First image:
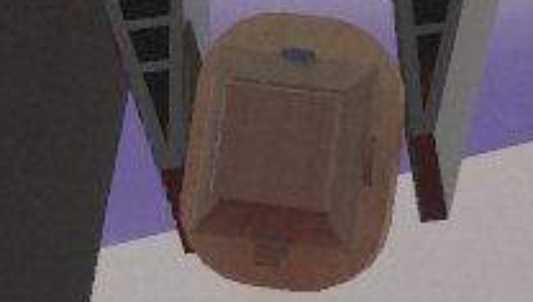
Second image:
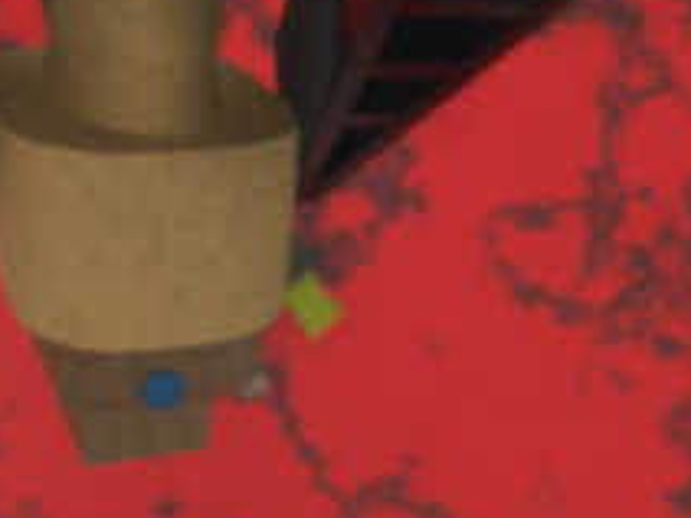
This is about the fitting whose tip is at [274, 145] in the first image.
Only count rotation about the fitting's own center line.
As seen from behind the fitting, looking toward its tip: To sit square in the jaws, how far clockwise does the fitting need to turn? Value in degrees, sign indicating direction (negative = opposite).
15.2
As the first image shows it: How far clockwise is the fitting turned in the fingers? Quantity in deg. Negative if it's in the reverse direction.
15.2
